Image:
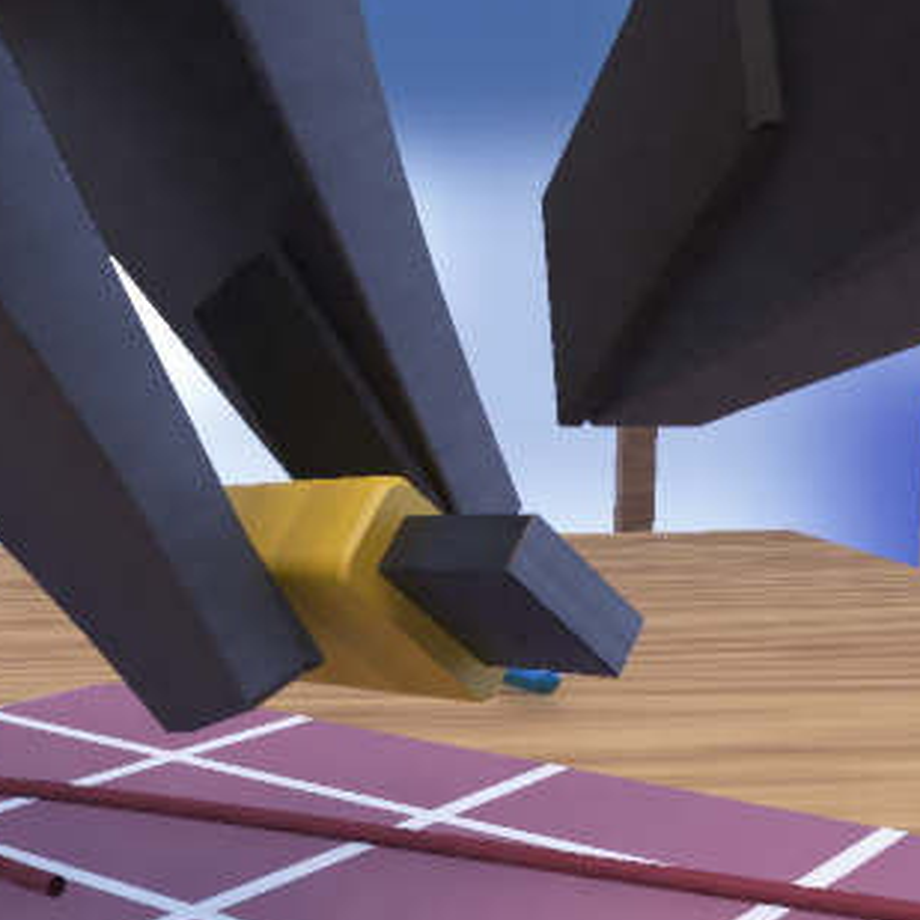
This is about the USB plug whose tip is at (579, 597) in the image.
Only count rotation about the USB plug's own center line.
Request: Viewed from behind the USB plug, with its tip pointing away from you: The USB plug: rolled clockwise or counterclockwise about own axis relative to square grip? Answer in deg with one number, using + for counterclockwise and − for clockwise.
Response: -27
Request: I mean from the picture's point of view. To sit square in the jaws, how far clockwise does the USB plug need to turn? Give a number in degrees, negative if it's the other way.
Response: 27
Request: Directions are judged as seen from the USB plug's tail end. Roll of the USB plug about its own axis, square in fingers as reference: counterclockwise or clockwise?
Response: Clockwise
